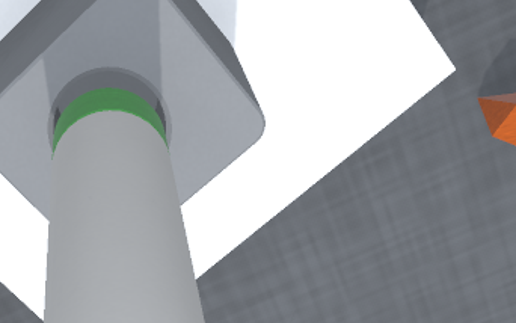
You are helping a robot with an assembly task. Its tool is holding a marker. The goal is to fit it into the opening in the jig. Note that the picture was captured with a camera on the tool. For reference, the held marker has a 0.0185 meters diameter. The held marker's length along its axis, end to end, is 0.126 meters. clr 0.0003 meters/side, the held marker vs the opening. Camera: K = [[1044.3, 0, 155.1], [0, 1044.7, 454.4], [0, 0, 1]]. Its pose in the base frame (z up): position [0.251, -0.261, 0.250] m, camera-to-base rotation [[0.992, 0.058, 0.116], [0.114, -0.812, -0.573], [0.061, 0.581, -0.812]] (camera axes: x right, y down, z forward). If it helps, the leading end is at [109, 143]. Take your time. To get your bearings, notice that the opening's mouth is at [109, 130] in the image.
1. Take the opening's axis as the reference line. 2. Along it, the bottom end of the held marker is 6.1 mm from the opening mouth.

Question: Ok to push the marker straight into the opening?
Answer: Yes. It's lined up and straight, so slide it straight in.
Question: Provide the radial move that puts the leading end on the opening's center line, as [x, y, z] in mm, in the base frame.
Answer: [0.2, 0.0, 0.0]
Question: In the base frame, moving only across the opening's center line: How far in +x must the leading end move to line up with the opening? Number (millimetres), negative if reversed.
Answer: 0.2
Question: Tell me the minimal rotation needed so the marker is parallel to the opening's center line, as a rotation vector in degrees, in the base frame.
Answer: [0, 0, 0]
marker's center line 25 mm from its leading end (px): [114, 201]
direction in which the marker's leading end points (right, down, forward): [-0.06, -0.58, 0.81]
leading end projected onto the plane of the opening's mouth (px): [108, 130]
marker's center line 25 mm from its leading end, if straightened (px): [113, 201]
